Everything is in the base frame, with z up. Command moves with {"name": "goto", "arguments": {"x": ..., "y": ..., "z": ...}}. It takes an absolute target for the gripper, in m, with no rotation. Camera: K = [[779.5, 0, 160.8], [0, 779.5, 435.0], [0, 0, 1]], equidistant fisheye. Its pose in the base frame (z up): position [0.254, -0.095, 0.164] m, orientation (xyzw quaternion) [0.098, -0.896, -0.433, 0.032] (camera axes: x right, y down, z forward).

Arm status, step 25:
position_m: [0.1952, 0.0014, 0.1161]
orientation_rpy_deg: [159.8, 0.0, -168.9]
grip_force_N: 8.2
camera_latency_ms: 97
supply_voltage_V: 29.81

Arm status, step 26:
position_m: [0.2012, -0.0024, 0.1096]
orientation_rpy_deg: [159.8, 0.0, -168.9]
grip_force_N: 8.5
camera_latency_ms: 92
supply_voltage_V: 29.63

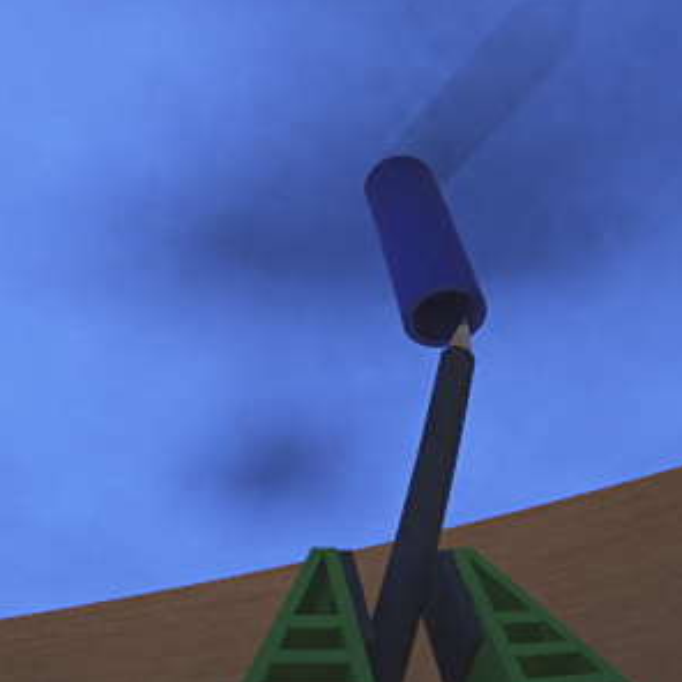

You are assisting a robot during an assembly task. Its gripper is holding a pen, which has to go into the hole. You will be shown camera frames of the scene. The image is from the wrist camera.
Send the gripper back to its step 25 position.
{"name": "goto", "arguments": {"x": 0.1952, "y": 0.0014, "z": 0.1161}}
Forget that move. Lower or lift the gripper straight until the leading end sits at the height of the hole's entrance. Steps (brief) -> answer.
Now at [0.2012, -0.0024, 0.1096]
Move by [0.0000, 0.0000, -0.0003]
x: 0.2012 + 0.0000 = 0.2012
y: -0.0024 + 0.0000 = -0.0024
z: 0.1096 - 0.0003 = 0.1093
Final answer: {"name": "goto", "arguments": {"x": 0.2012, "y": -0.0024, "z": 0.1093}}
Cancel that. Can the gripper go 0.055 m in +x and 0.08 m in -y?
{"name": "goto", "arguments": {"x": 0.2562, "y": -0.0824, "z": 0.1096}}
